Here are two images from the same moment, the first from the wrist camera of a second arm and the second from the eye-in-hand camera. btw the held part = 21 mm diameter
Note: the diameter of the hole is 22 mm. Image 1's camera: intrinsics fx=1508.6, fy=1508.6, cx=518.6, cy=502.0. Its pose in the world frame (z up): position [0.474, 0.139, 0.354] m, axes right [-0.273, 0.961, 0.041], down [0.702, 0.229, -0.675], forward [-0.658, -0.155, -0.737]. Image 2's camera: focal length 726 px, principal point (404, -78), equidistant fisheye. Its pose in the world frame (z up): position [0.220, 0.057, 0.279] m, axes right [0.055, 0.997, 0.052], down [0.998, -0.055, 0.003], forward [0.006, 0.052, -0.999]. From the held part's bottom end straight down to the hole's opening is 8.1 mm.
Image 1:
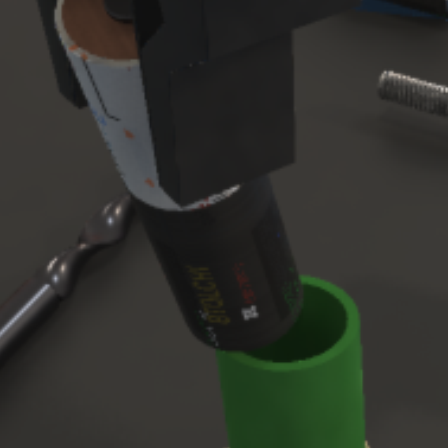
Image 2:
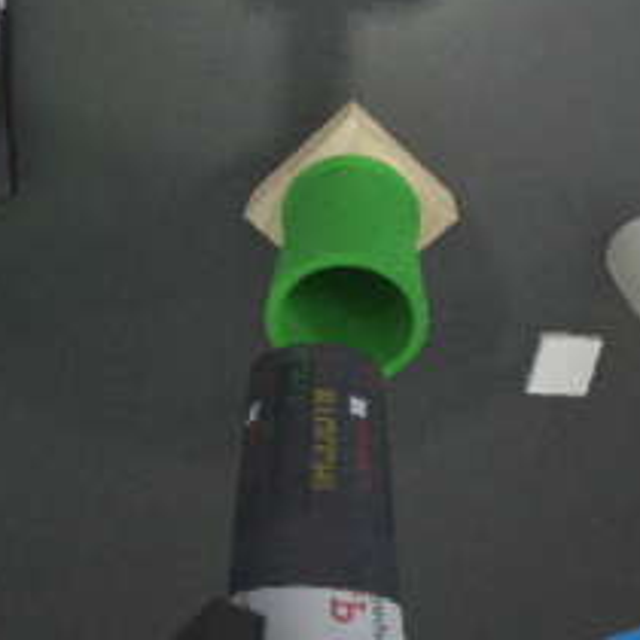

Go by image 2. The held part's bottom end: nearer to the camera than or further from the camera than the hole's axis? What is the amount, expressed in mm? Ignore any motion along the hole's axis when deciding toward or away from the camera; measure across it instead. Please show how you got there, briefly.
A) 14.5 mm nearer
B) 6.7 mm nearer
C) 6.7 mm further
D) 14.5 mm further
Image 2: tip at (317, 381), hole at (346, 322)
Image 1: tip at (243, 301), hole at (286, 321)
Let g be the gap along the axis, d the offset away from image 2's camera, and s the offset to the right in image 2
s ≈ -3.9 mm
In image 2 it looks 9.9 mm out along the axis: 0.53 g + 0.85 d + 0.03 s = 9.9
In image 1 it looks 3.9 mm out along the axis: 0.76 g - 0.54 d - 0.36 s = 3.9
Solving: g = 8.1 mm, d = 6.7 mm
Final answer: C

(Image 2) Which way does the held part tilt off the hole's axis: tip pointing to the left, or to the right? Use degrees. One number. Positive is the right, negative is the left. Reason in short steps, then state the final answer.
Tip at (317, 381)
30 mm back along its center line: (314, 550)
If it were straight, that would be at (305, 514)
The difference has a component of 10.0 px to the right
At about 8.13 px/mm, that's 10.0 / 8.13 = 1.2 mm
Its rear end leans asin(1.2 / 30) = 2° that way, so its tip points to the left
Final answer: -2

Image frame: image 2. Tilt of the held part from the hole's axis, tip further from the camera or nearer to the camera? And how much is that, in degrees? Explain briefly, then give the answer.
Tip at (317, 381)
30 mm back along its center line: (314, 550)
If it were straight, that would be at (305, 514)
The difference has a component of 41.7 px further from the camera
At about 4.76 px/mm, that's 41.7 / 4.76 = 8.8 mm
Its rear end leans asin(8.8 / 30) = 17° that way, so its tip points nearer to the camera
Final answer: nearer, 17°

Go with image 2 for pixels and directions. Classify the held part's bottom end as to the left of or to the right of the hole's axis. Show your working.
Tip at (317, 381), hole at (346, 322)
Gap along the axis ≈ 8.1 mm
Pushed straight in, it lands at (320, 353)
Its miss has a component of 24.2 px to the left
Scale that way ≈ 6.17 px/mm
Offset = 24.2 / 6.17 = 3.9 mm
Final answer: left
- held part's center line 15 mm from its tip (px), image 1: (224, 250)
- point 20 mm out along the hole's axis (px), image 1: (277, 231)
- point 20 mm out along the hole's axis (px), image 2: (343, 394)
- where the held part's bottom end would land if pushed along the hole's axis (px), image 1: (247, 336)

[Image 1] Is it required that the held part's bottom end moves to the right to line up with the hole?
yes

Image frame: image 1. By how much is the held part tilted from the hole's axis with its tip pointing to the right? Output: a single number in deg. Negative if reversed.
8

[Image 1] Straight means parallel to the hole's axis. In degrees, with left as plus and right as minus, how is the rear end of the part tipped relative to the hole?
+8°

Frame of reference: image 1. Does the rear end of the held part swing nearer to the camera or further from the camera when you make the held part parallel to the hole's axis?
further

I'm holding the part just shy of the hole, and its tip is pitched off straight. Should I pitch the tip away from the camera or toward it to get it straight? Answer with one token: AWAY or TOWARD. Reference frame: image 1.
TOWARD
